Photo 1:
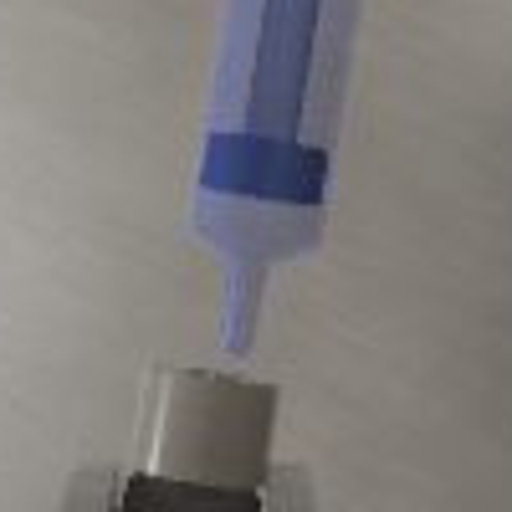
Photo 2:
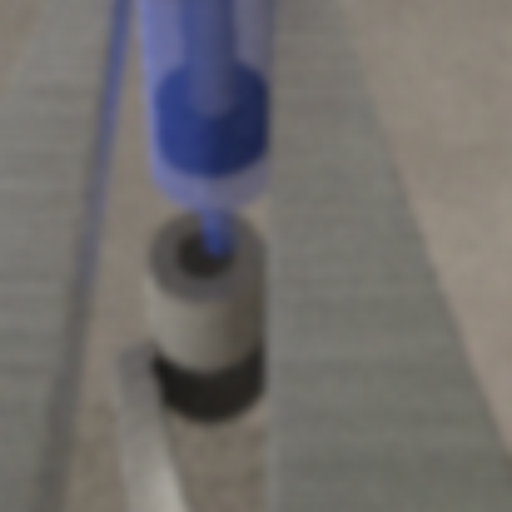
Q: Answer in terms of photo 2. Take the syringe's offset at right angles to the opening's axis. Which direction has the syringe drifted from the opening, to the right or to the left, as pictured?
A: It has drifted to the right.

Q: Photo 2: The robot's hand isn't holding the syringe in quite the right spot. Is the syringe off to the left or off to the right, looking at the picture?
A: It's off to the right.

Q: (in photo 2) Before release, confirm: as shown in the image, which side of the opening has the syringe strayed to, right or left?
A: Right
